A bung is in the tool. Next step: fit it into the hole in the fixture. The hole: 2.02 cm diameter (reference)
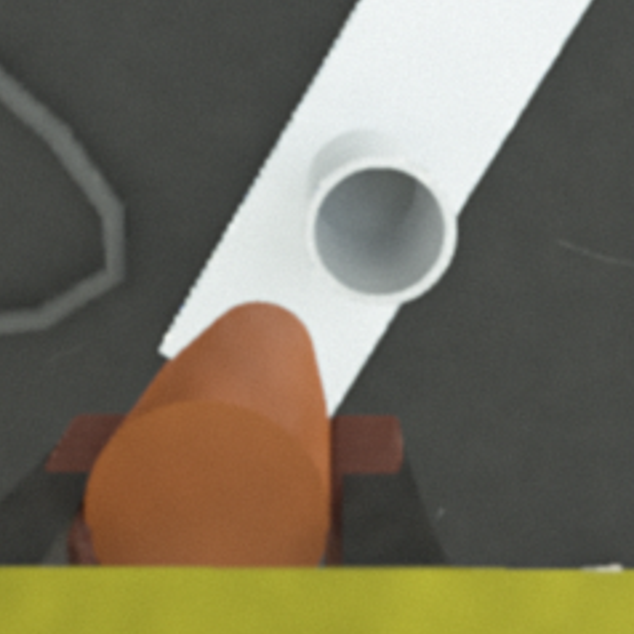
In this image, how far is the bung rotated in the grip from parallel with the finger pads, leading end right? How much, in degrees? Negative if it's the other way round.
0
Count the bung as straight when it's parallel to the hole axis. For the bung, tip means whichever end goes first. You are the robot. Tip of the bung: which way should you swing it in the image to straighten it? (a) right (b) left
b
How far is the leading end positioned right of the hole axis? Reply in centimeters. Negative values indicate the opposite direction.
-1.71
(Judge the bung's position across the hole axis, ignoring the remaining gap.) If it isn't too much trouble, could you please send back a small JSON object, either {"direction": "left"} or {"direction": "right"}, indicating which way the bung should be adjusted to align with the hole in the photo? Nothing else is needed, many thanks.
{"direction": "right"}
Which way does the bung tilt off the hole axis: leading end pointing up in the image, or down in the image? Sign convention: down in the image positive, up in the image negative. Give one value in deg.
1
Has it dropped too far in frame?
Yes
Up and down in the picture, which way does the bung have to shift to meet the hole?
Up
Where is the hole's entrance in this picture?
[379, 232]
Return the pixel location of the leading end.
[259, 355]
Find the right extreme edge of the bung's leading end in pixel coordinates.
[315, 355]
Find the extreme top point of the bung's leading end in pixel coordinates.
[258, 300]
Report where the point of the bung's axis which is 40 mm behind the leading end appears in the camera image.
[210, 504]
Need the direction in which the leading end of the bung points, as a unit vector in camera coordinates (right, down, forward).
[0.02, -0.19, 0.98]
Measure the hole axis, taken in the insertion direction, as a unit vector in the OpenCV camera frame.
[-0.02, -0.20, 0.98]
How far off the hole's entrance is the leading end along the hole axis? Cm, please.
Unclear from nearly end-on: roughly 1.10 to 2.60 cm. A look from the side would settle it.
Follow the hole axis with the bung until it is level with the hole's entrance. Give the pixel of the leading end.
[267, 310]
